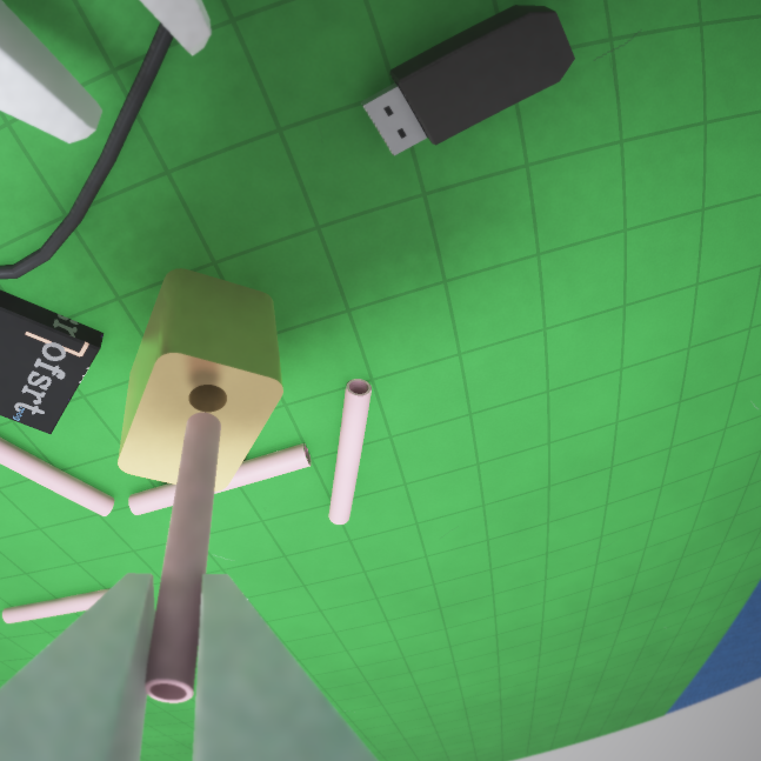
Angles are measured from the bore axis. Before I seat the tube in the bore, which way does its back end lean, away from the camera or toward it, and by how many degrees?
Toward the camera, by 8 degrees.
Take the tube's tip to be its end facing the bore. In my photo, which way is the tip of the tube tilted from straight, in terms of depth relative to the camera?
Away from the camera
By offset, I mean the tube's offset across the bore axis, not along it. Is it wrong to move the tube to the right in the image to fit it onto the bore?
No
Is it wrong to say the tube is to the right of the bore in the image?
Yes
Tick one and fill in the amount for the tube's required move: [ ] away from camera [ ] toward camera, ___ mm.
Toward camera, 1.0 mm
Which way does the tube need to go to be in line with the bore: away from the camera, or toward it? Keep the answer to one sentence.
It needs to go toward the camera.
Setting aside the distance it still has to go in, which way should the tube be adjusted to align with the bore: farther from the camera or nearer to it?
Nearer
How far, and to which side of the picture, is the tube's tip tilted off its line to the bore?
4° to the right
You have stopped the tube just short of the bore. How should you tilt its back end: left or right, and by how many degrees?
Right, 4°
